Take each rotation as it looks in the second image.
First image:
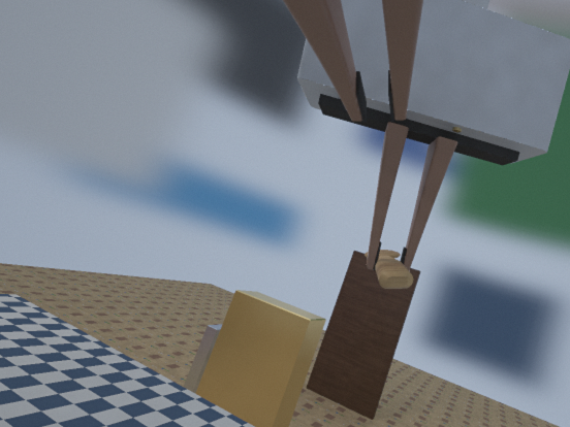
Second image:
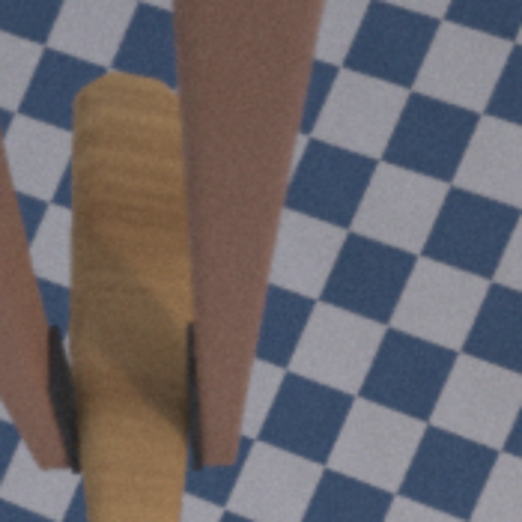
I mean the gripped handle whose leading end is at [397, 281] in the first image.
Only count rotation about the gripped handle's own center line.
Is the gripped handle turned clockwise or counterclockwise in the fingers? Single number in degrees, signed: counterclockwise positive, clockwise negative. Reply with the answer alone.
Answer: -13.8

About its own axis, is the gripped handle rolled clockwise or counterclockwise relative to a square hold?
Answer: Clockwise
